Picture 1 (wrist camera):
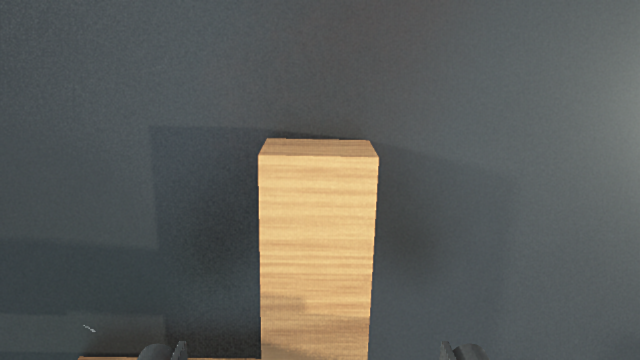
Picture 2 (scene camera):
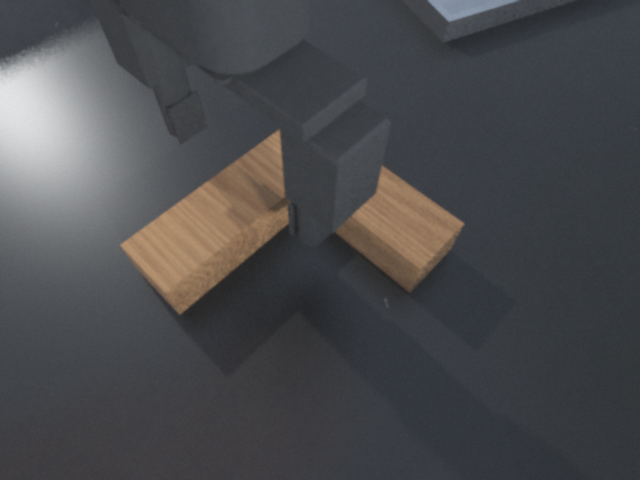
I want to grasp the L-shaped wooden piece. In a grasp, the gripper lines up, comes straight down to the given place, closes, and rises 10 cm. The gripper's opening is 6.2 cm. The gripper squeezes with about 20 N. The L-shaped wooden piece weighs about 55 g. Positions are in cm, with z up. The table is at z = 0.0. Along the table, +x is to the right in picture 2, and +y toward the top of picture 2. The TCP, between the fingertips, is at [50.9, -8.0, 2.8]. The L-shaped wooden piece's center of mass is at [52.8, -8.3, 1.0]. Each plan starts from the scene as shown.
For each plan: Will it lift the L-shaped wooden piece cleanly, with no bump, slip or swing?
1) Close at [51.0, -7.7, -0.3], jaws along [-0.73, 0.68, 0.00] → No.
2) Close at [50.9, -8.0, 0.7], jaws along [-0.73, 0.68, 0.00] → Yes.
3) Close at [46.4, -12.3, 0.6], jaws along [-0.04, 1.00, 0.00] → No.
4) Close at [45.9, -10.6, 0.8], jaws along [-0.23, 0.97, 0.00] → No.
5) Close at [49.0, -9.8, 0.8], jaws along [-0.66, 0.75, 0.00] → Yes.
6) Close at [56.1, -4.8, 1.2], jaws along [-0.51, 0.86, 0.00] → No.
